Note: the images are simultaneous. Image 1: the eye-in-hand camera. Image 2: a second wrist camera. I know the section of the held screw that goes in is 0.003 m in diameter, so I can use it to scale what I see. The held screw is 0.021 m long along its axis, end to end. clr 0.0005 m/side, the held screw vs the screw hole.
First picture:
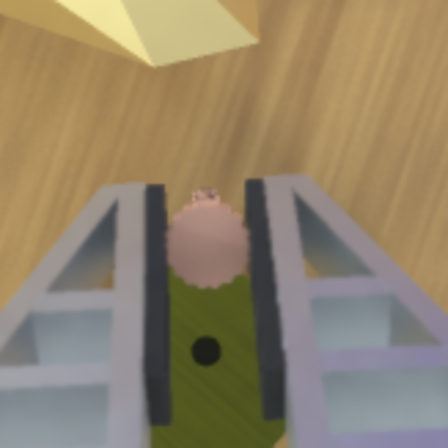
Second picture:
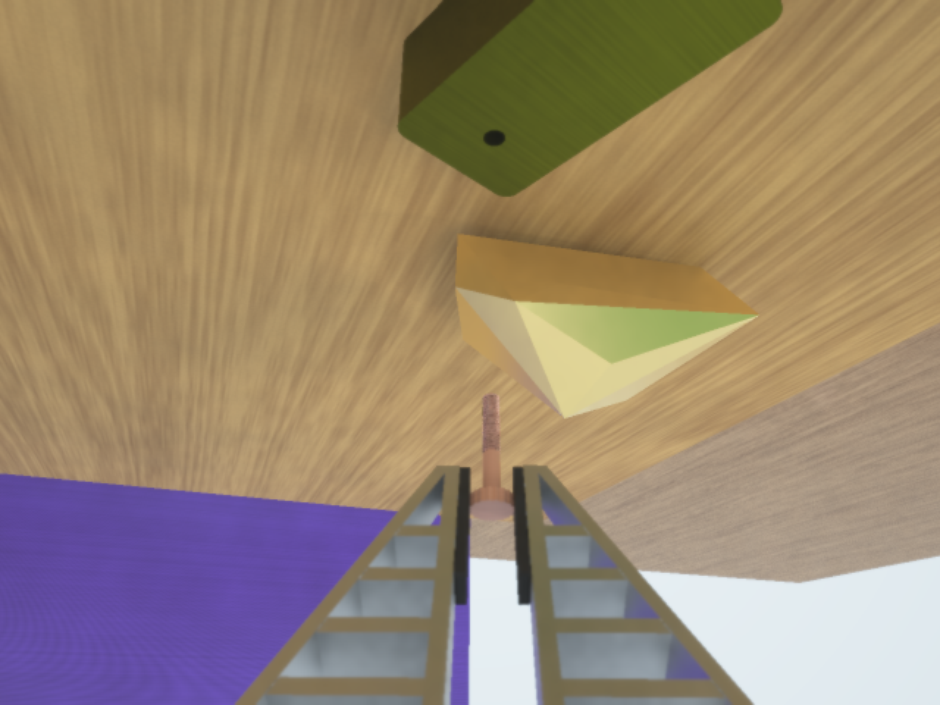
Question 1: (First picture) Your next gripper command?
Tilt the held screw's back end 12° up in the image, pivoting on its tip. Shift the held screw 17.8 mm down in the image. Then guide it straight in.
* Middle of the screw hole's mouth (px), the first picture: (206, 351)
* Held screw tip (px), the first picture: (205, 201)
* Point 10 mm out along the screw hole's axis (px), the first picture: (206, 357)
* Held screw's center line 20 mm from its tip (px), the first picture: (207, 243)
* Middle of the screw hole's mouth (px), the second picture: (494, 138)
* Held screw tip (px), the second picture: (491, 397)
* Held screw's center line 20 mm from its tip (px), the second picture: (491, 502)
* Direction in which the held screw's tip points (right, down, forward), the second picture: [0.01, -0.78, 0.63]
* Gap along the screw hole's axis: 42.6 mm
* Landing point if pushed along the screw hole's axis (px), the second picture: (489, 202)
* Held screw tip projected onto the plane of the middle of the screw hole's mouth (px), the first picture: (206, 215)
